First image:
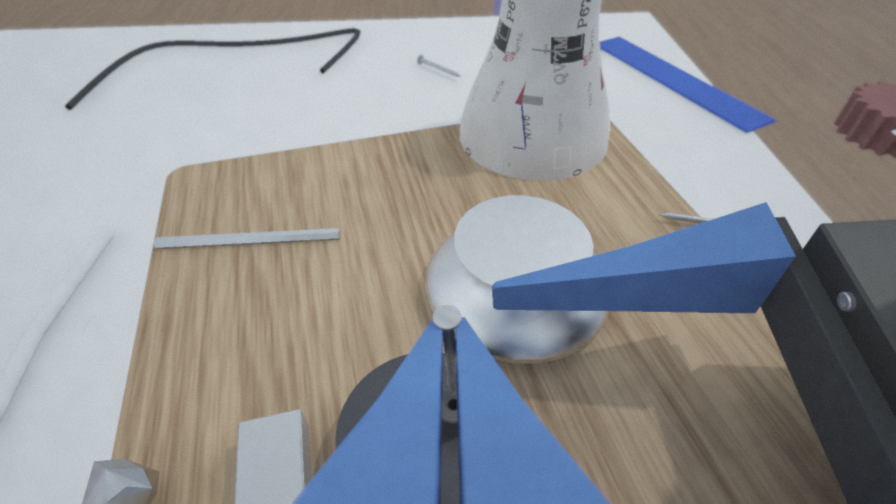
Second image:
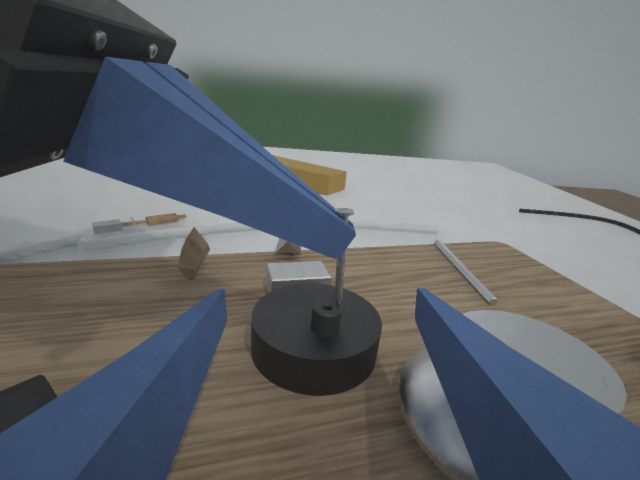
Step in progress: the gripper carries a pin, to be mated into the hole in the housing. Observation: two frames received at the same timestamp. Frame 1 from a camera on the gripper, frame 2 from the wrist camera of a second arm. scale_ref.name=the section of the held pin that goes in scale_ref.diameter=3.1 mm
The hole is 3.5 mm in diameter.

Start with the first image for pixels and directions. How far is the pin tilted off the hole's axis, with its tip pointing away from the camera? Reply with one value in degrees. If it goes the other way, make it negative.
2.2

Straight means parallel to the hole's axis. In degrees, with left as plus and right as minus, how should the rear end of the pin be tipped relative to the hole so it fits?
-2.4°

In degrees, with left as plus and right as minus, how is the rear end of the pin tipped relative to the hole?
+2.4°

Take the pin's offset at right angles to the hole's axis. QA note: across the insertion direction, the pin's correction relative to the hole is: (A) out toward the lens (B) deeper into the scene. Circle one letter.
A

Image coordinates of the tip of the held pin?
[453, 390]

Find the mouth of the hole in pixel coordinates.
[453, 403]

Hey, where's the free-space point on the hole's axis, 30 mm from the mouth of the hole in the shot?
[453, 346]

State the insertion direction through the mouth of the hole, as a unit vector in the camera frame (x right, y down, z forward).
[0.01, 0.69, 0.72]

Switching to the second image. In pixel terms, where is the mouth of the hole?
[327, 307]

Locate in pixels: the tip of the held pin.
[337, 307]

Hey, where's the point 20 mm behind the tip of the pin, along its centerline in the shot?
[340, 260]

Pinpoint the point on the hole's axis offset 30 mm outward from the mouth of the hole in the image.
[335, 235]

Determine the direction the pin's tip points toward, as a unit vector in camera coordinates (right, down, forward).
[-0.04, 0.94, 0.35]

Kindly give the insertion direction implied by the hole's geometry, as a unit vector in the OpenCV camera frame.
[-0.08, 0.92, 0.39]

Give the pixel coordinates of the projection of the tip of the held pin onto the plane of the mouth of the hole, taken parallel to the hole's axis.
[337, 307]

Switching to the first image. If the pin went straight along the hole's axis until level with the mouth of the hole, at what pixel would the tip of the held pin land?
[453, 391]
